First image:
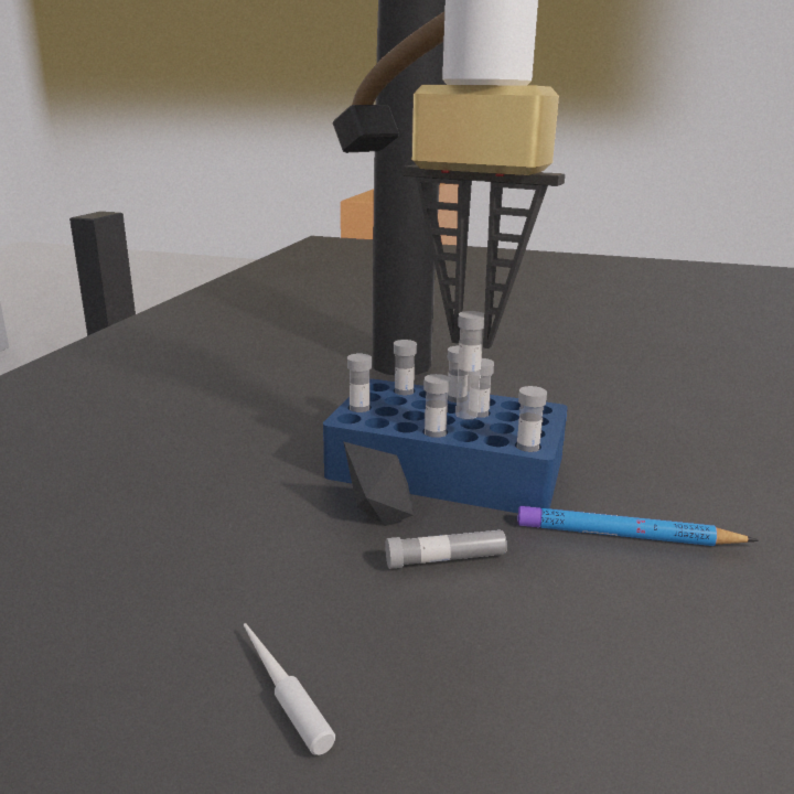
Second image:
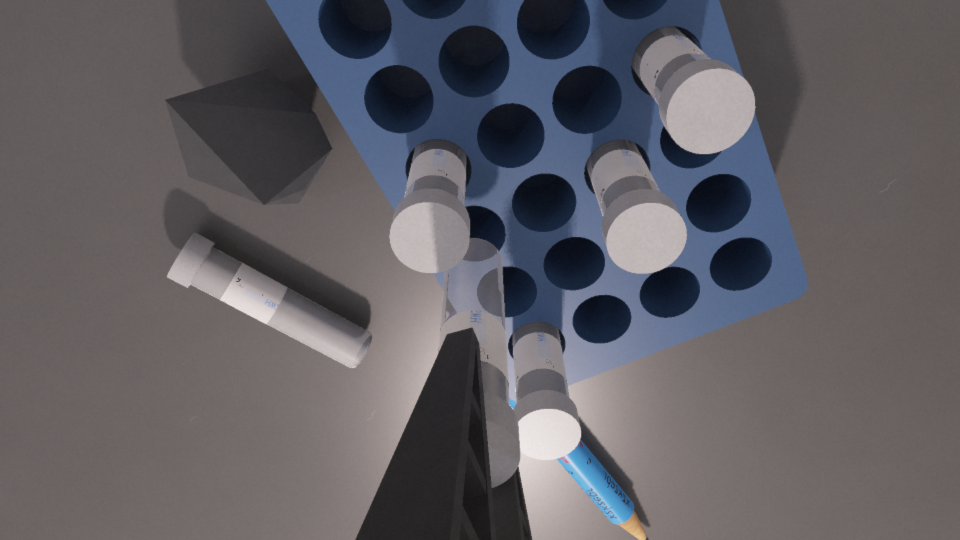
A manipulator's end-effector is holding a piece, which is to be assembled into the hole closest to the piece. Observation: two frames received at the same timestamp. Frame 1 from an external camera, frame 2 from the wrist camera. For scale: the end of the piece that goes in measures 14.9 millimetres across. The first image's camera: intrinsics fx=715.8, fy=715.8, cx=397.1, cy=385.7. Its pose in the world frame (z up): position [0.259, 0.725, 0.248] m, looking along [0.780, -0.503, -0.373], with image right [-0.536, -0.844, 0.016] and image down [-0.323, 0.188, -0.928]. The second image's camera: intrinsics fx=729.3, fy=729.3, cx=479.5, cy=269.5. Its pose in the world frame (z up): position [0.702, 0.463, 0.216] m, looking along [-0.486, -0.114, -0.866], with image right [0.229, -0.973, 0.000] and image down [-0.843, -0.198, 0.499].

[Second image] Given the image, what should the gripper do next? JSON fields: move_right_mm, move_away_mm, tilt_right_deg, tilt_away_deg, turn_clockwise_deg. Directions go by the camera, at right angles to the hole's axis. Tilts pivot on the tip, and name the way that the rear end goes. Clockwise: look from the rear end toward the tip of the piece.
{"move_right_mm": 0.0, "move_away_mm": 0.0, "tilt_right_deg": 0, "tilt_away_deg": 0, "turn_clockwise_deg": 0}
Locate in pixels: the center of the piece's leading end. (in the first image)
(466, 415)
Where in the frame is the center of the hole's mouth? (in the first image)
(465, 436)
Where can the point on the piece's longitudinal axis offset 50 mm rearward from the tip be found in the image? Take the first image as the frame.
(470, 346)
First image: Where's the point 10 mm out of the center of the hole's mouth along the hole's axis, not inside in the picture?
(466, 423)
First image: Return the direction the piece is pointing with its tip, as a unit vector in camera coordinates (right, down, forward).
[-0.02, 0.93, 0.37]
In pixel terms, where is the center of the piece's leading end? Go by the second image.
(473, 261)
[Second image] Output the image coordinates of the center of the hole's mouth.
(474, 234)
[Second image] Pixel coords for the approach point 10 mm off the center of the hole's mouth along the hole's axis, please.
(474, 251)
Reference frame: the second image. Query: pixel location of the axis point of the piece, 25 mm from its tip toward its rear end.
(473, 313)
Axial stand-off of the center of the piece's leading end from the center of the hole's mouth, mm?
15.7 mm
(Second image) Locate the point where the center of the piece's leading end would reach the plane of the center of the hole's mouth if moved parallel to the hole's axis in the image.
(474, 234)
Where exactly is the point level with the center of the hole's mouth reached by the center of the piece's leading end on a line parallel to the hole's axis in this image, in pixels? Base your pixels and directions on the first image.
(465, 436)
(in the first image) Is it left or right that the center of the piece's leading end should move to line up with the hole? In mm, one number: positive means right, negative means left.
0.0
